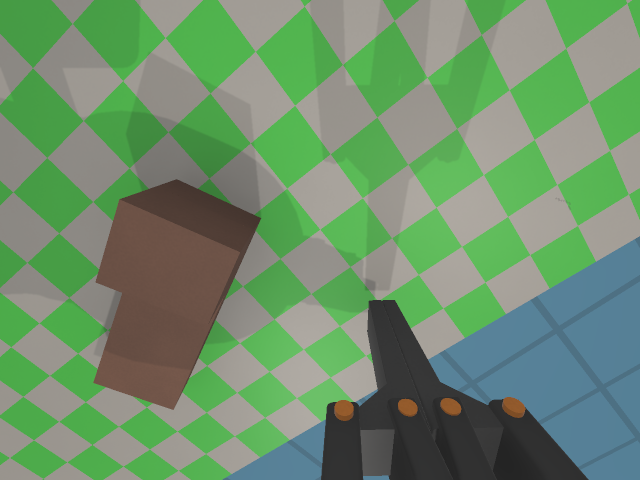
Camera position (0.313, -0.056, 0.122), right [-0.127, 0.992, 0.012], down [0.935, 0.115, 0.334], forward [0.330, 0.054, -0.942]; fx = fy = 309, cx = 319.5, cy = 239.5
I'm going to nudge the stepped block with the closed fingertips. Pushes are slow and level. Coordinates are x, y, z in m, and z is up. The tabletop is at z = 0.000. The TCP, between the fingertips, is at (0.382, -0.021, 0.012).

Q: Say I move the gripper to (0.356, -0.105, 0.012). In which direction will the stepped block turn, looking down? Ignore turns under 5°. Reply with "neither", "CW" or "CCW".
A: CCW
